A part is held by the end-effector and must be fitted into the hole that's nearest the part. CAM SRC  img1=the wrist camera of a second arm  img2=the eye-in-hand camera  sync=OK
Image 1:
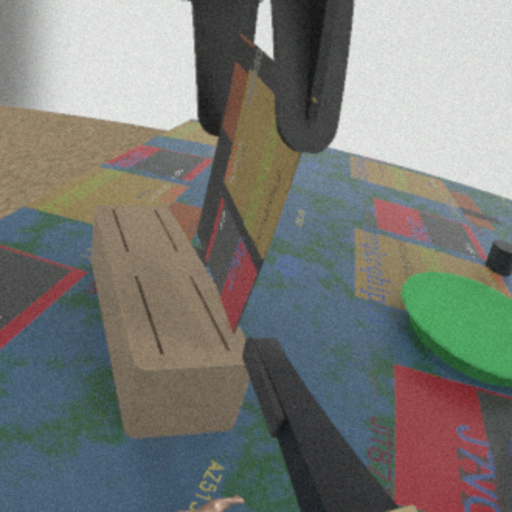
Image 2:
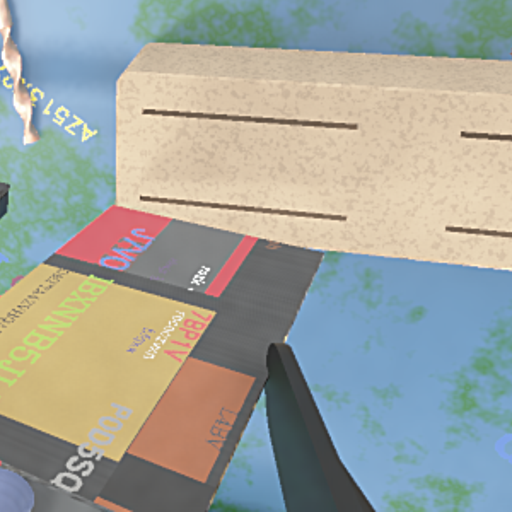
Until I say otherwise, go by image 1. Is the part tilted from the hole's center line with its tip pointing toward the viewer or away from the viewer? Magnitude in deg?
away, 14°

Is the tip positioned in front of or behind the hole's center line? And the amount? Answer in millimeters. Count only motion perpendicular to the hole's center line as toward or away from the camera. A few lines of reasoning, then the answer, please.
Image 1: tip at (214, 278), hole at (207, 309)
Image 2: tip at (211, 228), hole at (240, 208)
Let g be the gap along the axis, d the offset away from image 1's camera, and s the offset to the right in image 1
s ≈ 0.1 mm
In image 1 it looks 12.1 mm out along the axis: 0.84 g + 0.54 d = 12.1
In image 2 it looks -6.4 mm across the axis (right is positive): 0.93 d - 0.37 s = -6.4
Solving: g = 18.8 mm, d = -6.8 mm
=> in front, 6.8 mm

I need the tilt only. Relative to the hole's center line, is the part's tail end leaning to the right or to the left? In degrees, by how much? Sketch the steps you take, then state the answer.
Tip at (214, 278)
50 mm back along its center line: (246, 166)
If it were straight, that would be at (236, 150)
The difference has a component of 12.5 px to the right
At about 3.02 px/mm, that's 12.5 / 3.02 = 4.1 mm
Its tail end leans asin(4.1 / 50) = 5° that way, so its tip points to the left
=> right, 5°

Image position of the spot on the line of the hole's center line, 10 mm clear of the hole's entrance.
(211, 288)

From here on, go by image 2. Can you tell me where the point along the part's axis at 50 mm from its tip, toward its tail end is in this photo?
(122, 335)

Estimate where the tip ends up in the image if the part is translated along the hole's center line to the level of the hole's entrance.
(217, 196)

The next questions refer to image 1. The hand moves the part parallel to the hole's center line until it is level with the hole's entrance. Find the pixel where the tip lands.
(205, 318)

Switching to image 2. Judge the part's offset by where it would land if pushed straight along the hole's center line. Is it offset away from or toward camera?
Toward

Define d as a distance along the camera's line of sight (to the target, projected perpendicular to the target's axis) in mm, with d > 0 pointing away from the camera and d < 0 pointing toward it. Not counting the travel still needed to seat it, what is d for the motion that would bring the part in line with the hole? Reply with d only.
2.2

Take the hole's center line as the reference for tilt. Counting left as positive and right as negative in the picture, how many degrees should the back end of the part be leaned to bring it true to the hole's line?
-15°
